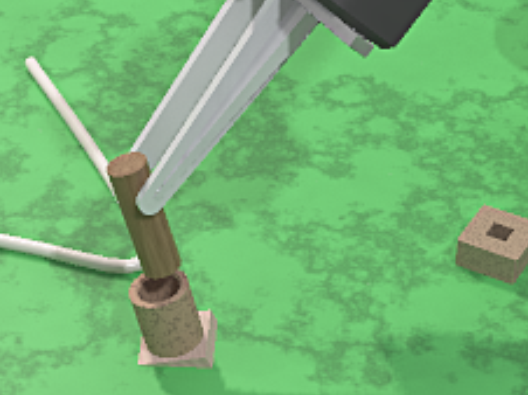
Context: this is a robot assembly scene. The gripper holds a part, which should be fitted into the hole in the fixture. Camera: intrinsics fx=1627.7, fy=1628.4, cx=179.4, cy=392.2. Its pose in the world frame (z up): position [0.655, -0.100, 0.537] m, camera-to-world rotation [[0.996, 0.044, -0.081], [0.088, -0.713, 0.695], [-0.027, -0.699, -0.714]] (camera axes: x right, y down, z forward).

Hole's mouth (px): [158, 286]
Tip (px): [162, 266]
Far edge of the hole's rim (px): [154, 273]
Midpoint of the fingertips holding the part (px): [132, 198]
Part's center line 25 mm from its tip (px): [145, 219]
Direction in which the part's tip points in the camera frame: [0.27, 0.74, 0.61]
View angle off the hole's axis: 51°
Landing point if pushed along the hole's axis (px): [165, 275]
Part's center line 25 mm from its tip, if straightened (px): [148, 221]

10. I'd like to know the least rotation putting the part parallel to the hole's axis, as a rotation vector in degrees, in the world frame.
[4, 3, 1]

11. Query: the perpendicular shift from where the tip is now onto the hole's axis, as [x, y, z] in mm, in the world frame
[-2.4, -7.0, -0.5]

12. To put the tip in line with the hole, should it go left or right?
Left

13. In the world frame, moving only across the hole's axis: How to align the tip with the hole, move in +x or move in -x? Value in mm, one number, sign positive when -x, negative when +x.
2

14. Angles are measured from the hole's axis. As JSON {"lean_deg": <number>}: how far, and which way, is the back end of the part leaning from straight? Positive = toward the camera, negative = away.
{"lean_deg": -5}

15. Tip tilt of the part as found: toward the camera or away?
As found, the tip is tilted 5° toward the camera.

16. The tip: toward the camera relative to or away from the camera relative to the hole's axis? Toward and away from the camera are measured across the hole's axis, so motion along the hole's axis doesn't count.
Away

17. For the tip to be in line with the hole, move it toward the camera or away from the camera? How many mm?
6 mm toward

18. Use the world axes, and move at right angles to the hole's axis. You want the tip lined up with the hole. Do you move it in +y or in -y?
-y
